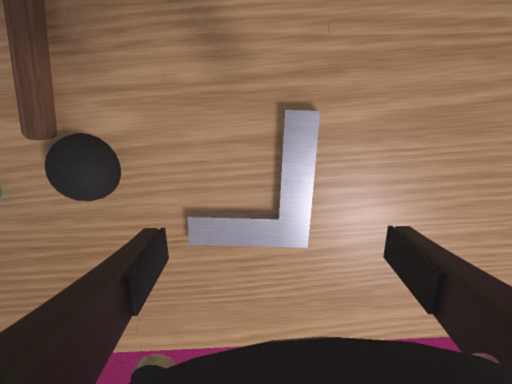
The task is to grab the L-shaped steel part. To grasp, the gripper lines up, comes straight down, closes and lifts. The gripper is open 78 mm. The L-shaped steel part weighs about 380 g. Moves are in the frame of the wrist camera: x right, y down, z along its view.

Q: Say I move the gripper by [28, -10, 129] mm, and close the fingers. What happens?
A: It's held firmly, and lifts cleanly.

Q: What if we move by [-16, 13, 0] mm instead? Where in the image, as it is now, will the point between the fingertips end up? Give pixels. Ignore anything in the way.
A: [232, 278]

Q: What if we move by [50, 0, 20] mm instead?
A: [388, 233]

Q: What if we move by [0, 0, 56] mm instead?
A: [268, 224]

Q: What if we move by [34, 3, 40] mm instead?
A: [337, 234]

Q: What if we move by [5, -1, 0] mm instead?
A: [290, 239]

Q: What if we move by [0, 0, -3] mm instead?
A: [276, 244]

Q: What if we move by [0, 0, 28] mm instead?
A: [271, 231]
